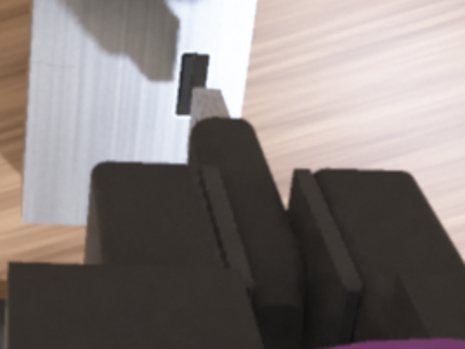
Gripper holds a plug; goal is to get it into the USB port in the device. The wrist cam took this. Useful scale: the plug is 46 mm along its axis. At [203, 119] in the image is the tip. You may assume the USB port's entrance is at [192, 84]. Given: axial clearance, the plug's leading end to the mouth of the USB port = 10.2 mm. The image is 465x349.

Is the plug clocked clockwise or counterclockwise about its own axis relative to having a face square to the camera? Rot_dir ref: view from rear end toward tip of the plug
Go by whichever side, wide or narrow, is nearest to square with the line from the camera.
clockwise
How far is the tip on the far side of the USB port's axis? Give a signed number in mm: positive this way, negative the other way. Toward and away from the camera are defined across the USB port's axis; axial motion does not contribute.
0
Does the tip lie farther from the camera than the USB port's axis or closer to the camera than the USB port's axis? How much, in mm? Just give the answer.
0 mm
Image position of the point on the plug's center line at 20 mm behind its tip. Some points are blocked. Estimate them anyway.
[228, 199]
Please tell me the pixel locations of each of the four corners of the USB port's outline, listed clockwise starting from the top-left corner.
[181, 51], [211, 52], [203, 116], [174, 115]
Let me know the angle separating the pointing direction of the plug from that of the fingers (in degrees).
0
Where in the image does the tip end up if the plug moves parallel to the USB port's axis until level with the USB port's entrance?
[192, 85]
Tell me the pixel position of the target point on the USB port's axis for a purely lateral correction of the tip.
[203, 119]
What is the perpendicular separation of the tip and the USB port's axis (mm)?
0
